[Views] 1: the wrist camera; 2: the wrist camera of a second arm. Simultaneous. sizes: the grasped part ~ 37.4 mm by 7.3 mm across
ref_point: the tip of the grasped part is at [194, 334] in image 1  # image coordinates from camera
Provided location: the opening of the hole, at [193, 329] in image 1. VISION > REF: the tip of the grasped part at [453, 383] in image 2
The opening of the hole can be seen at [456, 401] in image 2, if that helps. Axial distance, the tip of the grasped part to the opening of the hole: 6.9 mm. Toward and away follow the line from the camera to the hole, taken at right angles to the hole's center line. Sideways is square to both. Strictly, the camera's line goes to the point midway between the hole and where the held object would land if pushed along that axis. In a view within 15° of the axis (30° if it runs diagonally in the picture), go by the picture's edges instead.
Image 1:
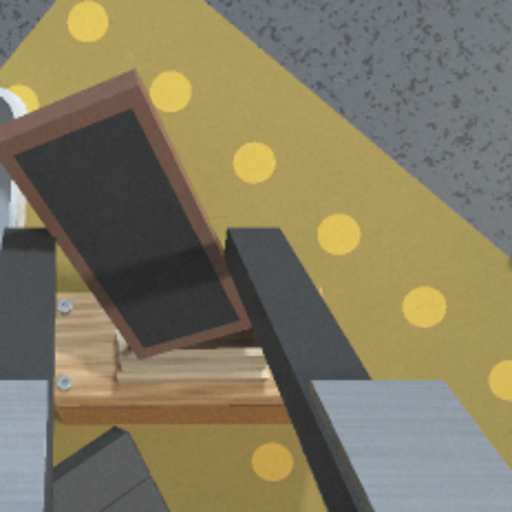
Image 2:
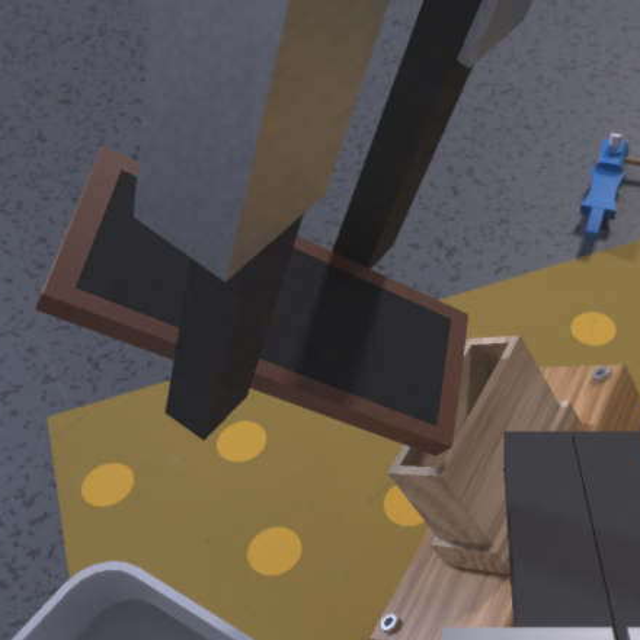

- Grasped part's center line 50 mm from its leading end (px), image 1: [132, 227]
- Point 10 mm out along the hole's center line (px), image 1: [195, 321]
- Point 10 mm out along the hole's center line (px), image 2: [438, 374]
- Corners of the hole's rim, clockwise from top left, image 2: [471, 344], [509, 342], [439, 467], [399, 465]
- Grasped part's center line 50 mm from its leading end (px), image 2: [265, 305]
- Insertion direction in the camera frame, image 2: [0.44, 0.69, 0.57]
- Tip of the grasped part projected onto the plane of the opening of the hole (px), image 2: [465, 402]
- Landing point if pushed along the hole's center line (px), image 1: [193, 339]

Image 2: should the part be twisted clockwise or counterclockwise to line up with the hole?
clockwise

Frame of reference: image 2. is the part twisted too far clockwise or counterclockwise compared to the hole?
counterclockwise

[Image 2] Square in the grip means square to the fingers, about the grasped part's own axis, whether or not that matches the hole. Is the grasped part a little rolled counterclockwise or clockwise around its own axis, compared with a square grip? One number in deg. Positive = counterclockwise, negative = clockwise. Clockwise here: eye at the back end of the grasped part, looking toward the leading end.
0

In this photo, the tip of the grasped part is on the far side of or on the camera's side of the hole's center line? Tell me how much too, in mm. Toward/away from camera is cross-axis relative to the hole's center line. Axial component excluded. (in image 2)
Camera's side, 3 mm

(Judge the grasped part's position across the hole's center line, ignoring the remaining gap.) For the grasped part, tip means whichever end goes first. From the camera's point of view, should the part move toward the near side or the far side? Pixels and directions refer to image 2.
Toward the far side.

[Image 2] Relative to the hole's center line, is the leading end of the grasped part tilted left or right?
Right

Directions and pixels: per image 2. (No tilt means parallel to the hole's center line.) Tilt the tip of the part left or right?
Left

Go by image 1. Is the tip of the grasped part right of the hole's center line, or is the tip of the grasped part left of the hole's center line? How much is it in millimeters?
0 mm

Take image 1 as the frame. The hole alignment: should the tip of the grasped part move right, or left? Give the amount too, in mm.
0 mm

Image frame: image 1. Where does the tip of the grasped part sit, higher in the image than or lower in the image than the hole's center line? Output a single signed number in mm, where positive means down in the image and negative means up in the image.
3

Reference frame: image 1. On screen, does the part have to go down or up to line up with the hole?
Up
